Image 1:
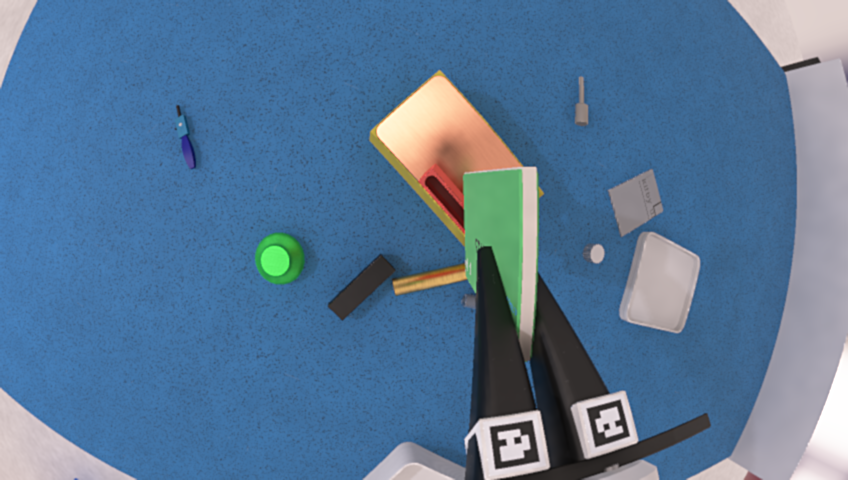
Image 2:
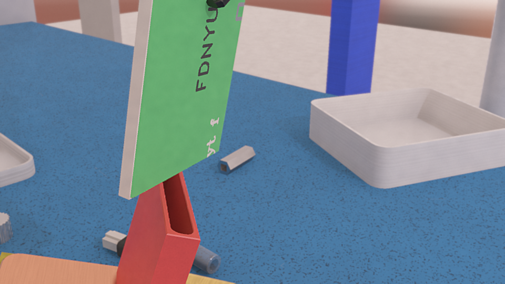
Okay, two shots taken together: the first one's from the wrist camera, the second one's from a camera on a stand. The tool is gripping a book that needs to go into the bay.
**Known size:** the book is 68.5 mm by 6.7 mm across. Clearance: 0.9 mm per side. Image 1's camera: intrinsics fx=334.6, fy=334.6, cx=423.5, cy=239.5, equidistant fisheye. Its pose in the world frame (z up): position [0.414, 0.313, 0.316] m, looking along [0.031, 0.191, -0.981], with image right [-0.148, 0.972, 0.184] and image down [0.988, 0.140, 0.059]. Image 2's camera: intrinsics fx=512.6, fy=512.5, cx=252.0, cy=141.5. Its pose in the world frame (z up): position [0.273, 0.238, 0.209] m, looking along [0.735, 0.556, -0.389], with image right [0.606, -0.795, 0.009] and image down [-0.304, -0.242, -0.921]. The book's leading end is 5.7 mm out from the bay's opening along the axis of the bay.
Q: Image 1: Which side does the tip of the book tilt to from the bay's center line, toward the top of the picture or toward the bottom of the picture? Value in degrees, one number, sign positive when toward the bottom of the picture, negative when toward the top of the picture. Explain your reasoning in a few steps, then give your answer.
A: Tip at [469, 226]
50 mm back along its center line: [488, 241]
If it were straight, that would be at [476, 251]
The difference has a component of 9.7 px toward the top of the picture
At about 1.95 px/mm, that's 9.7 / 1.95 = 5.0 mm
Its tail end leans asin(5.0 / 50) = 6° that way, so its tip points toward the bottom of the picture
Answer: 6
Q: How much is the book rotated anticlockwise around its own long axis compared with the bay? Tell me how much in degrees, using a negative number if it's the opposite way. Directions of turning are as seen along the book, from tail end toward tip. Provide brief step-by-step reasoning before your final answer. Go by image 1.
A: Across its tip, its midline runs from [468, 174] to [470, 277]
Matched to the bay, that would run from [435, 187] to [501, 264]
So it's rolled about 39° clockwise
Answer: -39
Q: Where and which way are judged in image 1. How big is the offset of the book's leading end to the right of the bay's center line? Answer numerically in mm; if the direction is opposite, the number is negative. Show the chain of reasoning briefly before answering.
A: Tip at [469, 226], bay at [463, 218]
Gap along the axis ≈ 5.7 mm
Pushed straight in, it lands at [469, 224]
Its miss has a component of 6.0 px to the right
Scale that way ≈ 1.53 px/mm
Offset = 6.0 / 1.53 = 3.9 mm
Answer: 3.9
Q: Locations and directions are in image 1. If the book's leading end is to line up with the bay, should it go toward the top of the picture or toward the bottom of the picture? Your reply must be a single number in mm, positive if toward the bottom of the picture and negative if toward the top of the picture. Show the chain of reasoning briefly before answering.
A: Tip at [469, 226], bay at [463, 218]
Gap along the axis ≈ 5.7 mm
Pushed straight in, it lands at [469, 224]
Its miss has a component of 6.2 px toward the bottom of the picture
Scale that way ≈ 1.5 px/mm
Offset = 6.2 / 1.5 = 4.1 mm
Answer: -4.1
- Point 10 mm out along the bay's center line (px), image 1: [464, 221]
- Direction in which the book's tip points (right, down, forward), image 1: [-0.05, -0.18, 0.98]
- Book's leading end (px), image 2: [175, 169]
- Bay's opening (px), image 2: [173, 187]
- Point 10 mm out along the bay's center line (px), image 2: [180, 166]
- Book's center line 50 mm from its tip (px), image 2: [192, 53]
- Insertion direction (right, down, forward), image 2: [-0.32, 0.90, 0.30]
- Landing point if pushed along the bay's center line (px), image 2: [171, 181]
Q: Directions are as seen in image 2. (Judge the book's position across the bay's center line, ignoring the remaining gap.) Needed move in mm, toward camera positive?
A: 5.5 mm
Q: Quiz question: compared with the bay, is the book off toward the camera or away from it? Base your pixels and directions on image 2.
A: Away from it
